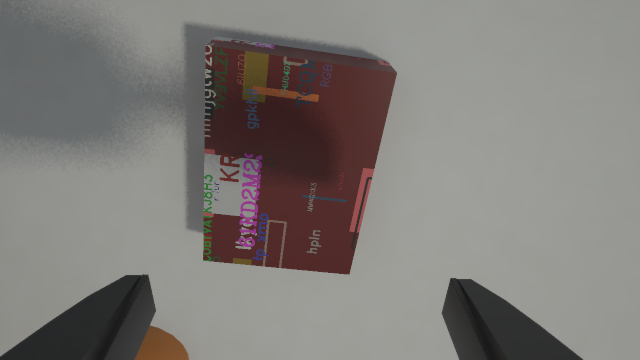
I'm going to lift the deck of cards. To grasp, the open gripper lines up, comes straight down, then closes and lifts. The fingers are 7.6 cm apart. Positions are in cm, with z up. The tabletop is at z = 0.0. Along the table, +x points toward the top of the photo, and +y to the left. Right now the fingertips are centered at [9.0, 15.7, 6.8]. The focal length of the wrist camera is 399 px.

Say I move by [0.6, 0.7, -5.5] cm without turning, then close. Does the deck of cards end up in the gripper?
Yes.

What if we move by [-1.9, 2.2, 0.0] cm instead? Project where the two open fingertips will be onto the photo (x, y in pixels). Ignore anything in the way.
[85, 344] and [357, 345]

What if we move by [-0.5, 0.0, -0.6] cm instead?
[164, 288] and [436, 291]

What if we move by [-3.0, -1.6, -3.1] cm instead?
[243, 290] and [451, 292]

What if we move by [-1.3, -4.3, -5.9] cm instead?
[315, 208] and [500, 211]
